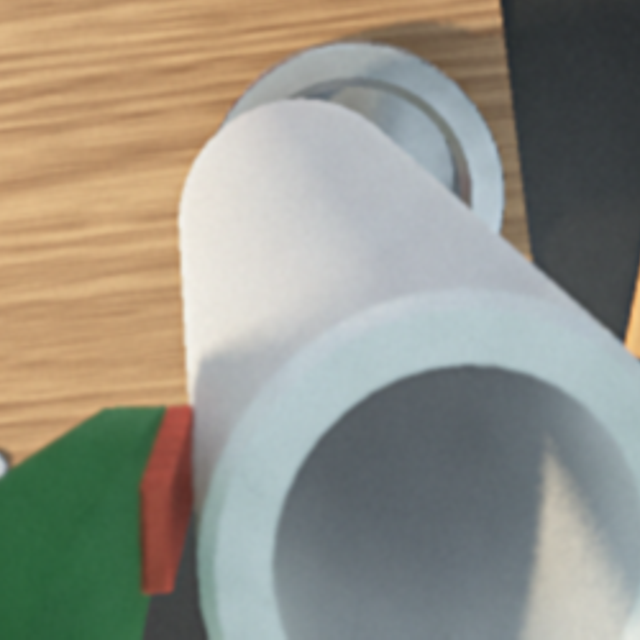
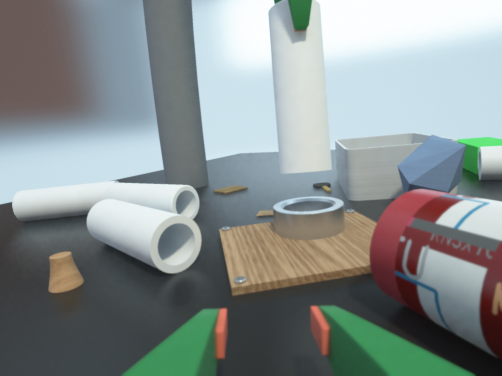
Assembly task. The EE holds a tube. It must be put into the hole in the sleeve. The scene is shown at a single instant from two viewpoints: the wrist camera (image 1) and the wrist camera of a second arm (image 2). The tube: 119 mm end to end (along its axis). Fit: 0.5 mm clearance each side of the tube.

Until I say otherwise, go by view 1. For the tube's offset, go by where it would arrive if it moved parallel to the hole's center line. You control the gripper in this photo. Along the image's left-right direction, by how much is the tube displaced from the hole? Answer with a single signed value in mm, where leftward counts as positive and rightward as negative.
+9.3 mm

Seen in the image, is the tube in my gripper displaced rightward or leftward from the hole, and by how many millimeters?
Leftward, 9.3 mm

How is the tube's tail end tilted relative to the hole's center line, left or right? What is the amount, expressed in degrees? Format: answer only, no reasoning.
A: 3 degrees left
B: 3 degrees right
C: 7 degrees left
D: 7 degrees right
D

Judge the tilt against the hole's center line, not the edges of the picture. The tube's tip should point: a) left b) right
b

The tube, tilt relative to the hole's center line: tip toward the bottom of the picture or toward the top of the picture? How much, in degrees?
up, 1 degree

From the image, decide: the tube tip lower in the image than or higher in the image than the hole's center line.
higher

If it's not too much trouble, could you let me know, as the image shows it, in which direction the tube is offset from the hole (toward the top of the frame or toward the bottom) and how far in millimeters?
Toward the top of the frame, 1.2 mm

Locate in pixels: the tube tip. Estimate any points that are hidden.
(299,217)

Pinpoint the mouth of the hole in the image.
(354,196)

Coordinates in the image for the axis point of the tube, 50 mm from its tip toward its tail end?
(339,301)

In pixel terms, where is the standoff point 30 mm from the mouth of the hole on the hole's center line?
(357,228)

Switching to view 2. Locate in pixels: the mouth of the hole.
(307,204)

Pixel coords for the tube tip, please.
(305,171)

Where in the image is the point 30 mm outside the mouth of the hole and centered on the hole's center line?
(304,166)

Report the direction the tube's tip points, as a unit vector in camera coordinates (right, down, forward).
[0.08, 0.99, 0.06]

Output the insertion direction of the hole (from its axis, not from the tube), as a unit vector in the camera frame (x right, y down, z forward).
[0.10, 0.98, 0.18]

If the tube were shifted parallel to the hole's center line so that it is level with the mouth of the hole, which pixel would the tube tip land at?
(308,207)

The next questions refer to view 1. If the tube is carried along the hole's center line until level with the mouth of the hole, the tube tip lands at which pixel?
(302,189)
